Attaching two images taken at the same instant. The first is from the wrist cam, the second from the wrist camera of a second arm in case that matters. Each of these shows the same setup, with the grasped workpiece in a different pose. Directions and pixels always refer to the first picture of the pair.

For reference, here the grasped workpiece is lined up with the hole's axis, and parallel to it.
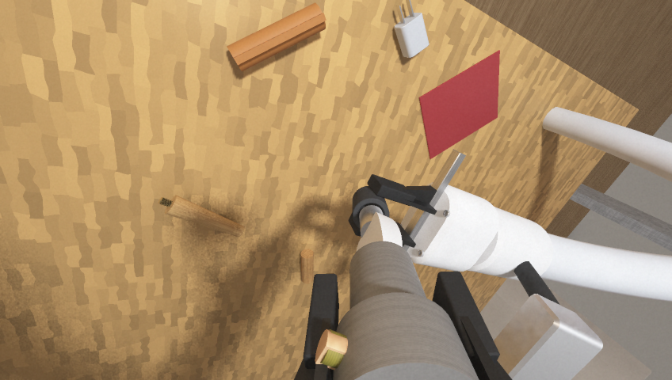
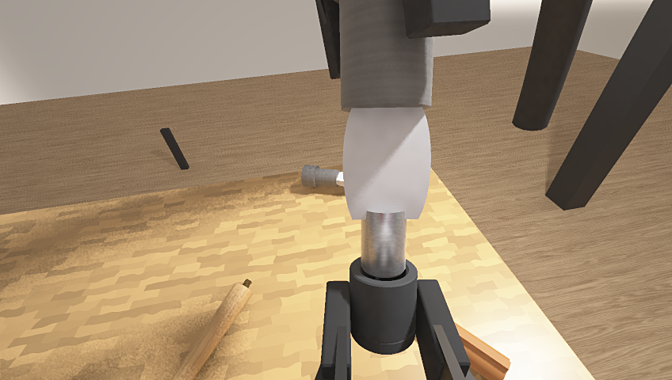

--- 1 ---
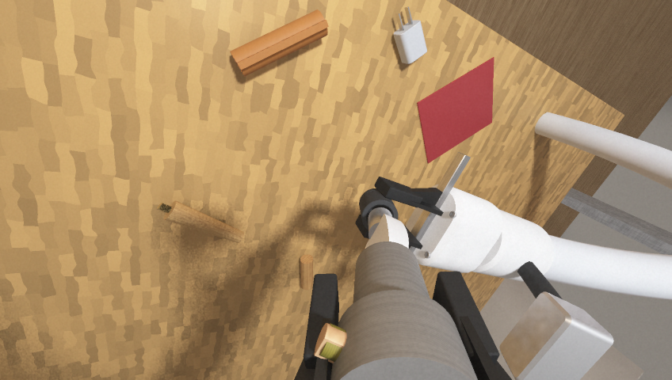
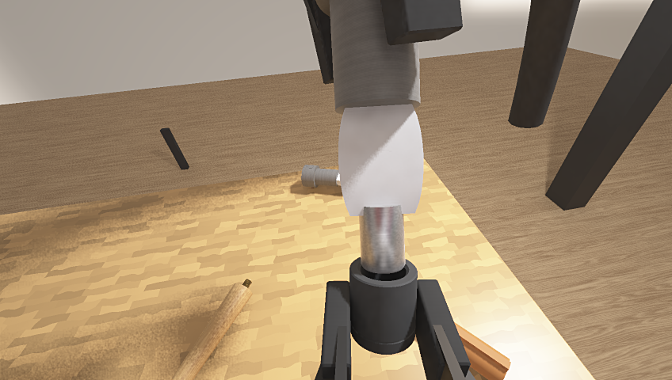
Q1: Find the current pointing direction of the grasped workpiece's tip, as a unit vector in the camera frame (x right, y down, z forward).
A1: [0.08, -0.30, 0.95]
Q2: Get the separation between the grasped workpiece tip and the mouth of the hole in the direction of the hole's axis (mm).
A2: 1.0 mm

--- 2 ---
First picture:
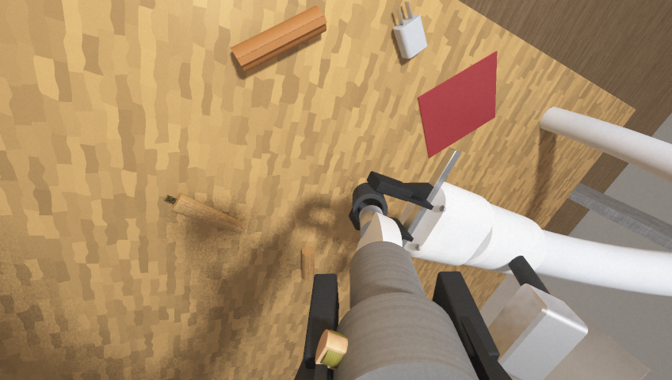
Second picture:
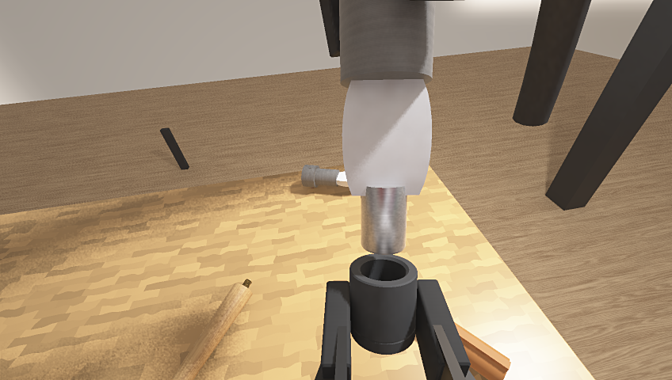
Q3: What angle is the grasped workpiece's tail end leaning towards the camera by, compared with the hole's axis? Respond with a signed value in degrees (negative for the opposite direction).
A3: 0
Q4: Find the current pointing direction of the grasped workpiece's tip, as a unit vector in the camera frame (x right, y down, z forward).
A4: [0.02, -0.32, 0.95]
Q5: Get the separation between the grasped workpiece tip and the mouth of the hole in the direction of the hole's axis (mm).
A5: 7.8 mm
